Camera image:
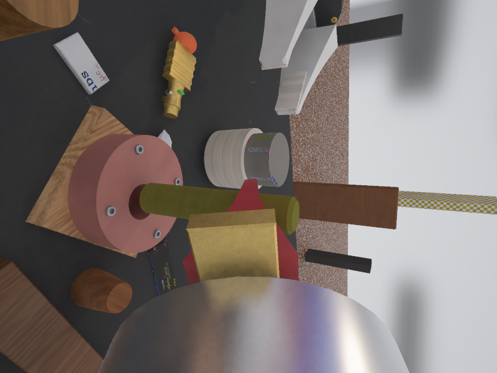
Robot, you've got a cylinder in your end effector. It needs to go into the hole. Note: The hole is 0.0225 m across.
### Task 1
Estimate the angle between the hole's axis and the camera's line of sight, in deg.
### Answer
48
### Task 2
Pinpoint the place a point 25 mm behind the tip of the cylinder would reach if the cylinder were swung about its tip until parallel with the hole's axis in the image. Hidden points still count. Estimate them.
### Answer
x=181, y=202
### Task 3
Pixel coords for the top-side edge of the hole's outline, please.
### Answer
x=146, y=184
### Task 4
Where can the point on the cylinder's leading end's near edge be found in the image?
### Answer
x=139, y=196
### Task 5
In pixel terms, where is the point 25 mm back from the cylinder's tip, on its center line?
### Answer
x=181, y=201
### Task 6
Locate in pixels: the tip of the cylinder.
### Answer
x=148, y=197
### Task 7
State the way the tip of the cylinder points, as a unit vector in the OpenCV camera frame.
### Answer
[-0.92, -0.08, 0.39]
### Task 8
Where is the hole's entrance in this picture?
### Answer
x=142, y=201
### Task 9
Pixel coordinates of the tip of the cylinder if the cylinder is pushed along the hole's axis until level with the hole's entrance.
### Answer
x=143, y=196
